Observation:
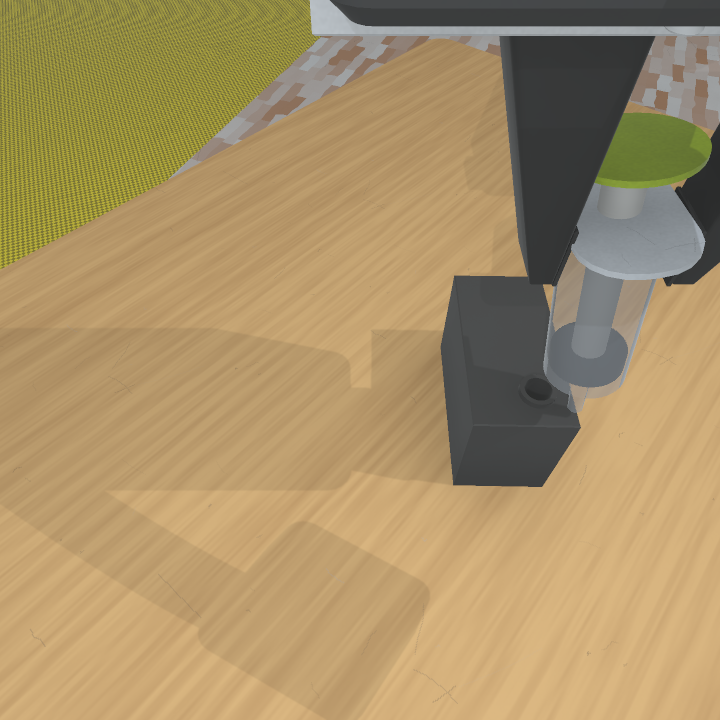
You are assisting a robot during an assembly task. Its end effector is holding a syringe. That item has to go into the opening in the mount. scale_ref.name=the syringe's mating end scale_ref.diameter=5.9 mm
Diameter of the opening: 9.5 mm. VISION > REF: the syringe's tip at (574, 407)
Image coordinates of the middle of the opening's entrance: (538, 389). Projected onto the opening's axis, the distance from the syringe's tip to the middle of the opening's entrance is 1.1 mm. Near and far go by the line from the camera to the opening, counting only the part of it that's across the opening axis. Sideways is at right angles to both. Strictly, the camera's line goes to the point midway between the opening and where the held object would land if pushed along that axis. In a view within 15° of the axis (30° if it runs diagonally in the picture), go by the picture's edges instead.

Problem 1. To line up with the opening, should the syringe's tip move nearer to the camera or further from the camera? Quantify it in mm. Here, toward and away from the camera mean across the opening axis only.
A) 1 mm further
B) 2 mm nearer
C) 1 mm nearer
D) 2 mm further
A

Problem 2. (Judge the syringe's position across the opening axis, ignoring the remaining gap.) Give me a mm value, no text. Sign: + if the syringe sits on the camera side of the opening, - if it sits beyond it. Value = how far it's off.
1

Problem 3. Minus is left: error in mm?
13 mm

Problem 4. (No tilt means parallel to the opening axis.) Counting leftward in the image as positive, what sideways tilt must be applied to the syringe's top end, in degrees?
-10°

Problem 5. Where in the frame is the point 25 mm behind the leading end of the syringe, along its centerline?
(585, 358)

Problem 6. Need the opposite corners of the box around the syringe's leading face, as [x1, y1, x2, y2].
[567, 401, 582, 412]

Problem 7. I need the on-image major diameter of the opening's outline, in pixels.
29

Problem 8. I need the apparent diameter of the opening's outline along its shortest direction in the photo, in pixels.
21

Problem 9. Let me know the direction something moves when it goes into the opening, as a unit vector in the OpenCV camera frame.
[0.00, 0.61, 0.80]

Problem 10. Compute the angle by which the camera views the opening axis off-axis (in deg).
38

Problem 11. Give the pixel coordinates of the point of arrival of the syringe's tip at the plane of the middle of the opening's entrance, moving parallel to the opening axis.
(573, 408)

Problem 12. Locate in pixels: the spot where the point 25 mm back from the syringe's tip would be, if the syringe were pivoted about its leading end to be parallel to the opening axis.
(601, 362)

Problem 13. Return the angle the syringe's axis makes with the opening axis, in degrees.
11
